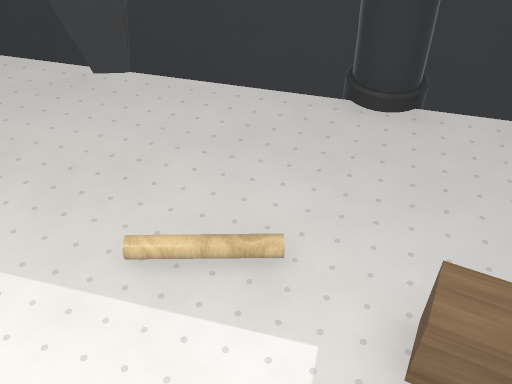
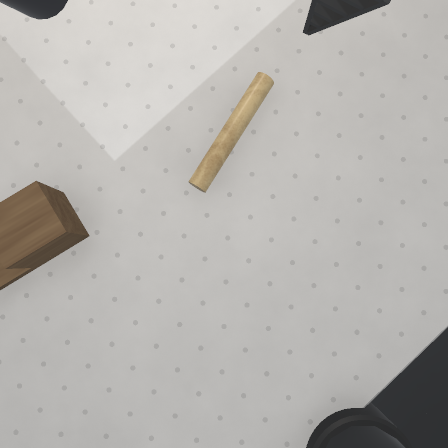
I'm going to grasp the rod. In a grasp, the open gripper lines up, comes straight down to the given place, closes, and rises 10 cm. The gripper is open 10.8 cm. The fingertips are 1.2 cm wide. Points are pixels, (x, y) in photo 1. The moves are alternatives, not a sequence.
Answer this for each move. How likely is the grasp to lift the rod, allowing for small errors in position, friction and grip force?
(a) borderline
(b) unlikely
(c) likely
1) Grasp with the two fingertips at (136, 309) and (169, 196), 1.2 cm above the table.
a
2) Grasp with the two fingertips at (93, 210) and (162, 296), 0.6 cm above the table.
b
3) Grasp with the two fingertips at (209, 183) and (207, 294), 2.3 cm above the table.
b
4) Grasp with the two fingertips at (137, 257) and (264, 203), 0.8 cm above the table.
b
